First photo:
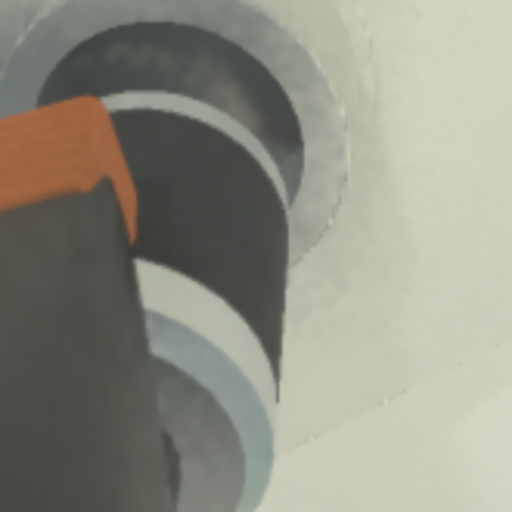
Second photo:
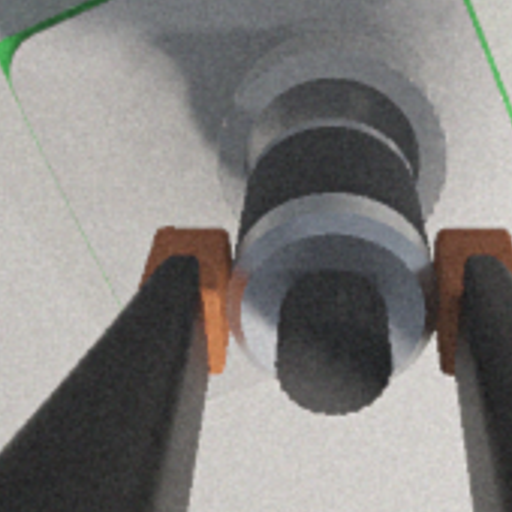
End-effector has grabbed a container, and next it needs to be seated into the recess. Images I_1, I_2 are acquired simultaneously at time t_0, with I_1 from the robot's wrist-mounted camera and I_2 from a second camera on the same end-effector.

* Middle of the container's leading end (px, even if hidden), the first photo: (156, 206)
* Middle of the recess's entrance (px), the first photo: (165, 150)
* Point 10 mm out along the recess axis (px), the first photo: (148, 196)
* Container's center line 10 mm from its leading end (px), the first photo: (142, 259)
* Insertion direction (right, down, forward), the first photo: [0.12, -0.49, 0.87]
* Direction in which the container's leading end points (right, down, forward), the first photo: [0.05, -0.46, 0.89]
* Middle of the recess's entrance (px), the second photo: (332, 163)
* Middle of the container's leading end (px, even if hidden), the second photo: (331, 193)
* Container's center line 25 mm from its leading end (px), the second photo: (332, 265)
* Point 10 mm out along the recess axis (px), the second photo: (331, 181)
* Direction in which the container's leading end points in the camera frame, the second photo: [-0.02, -0.27, 0.96]
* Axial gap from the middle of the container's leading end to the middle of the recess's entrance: 12 mm
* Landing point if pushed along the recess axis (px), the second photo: (331, 170)
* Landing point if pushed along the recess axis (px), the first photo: (176, 148)
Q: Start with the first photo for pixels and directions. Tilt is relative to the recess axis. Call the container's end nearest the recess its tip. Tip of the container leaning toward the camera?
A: No
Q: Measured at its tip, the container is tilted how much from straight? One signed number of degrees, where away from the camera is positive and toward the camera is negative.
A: +3°
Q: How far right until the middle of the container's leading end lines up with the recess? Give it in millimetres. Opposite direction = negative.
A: -1
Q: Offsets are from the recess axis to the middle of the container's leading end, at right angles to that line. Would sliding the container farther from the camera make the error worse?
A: No
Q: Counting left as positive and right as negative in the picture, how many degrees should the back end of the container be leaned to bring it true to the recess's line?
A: 3°
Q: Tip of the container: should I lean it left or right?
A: Right.
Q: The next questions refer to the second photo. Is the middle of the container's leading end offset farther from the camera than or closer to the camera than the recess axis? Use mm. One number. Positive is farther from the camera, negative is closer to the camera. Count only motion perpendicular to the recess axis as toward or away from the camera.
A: 1
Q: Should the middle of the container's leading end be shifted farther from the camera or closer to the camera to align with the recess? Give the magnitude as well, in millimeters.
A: 1 mm closer
